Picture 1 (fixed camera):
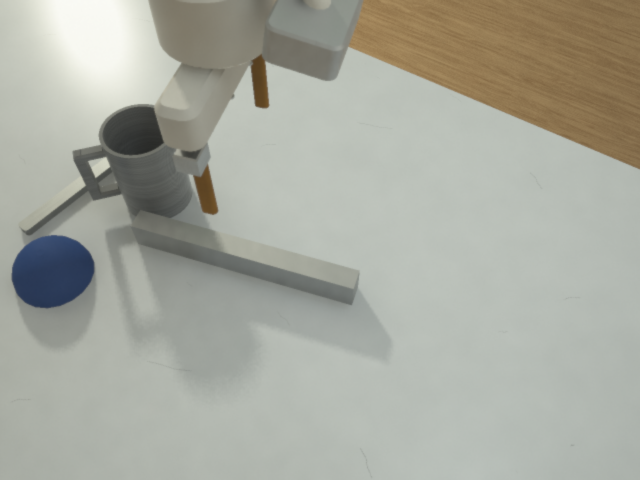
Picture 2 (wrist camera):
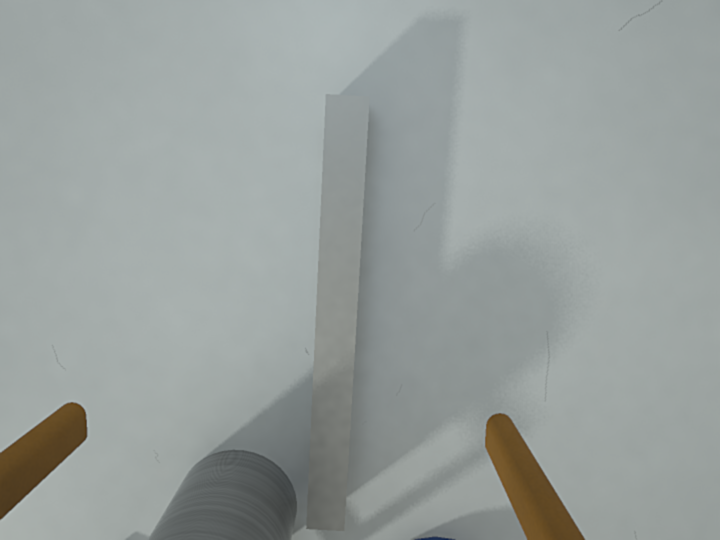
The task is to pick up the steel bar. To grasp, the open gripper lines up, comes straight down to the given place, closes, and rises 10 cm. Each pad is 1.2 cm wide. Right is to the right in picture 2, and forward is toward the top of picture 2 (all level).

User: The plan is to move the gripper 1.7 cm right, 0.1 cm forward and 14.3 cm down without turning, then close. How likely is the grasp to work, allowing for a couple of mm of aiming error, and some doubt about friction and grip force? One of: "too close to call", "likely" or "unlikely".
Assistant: likely

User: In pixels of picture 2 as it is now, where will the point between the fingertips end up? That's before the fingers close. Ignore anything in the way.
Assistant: (356, 302)

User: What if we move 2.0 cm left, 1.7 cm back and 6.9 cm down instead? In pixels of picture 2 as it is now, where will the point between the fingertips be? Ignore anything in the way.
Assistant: (262, 388)

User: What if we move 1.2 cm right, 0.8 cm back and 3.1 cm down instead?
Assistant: (338, 406)

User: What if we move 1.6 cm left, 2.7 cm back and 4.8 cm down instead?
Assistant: (262, 436)
